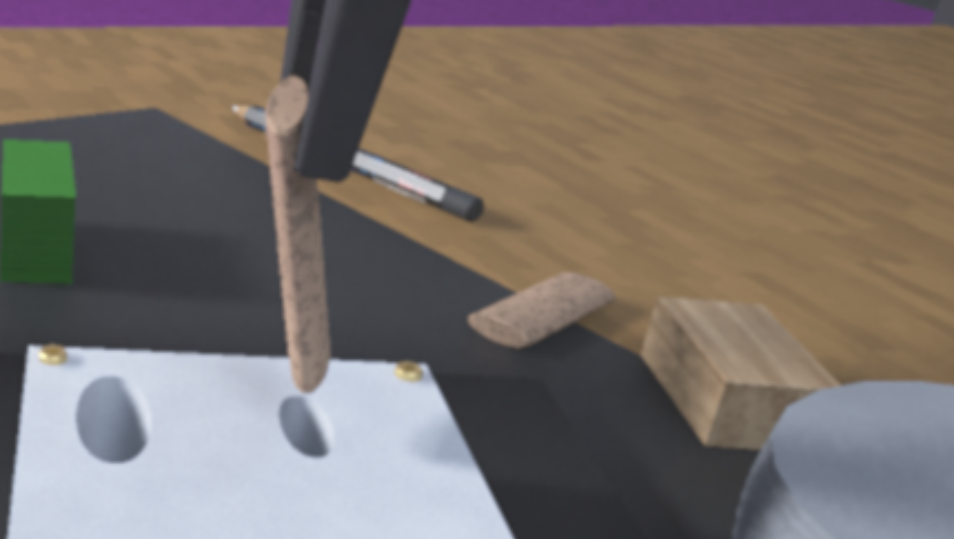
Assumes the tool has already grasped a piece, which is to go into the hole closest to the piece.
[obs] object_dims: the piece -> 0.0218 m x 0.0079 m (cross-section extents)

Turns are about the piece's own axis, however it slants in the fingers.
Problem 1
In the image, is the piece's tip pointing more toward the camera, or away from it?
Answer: Away

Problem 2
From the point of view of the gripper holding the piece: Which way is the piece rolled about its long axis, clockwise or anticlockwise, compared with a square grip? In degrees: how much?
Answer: Clockwise, 14 degrees
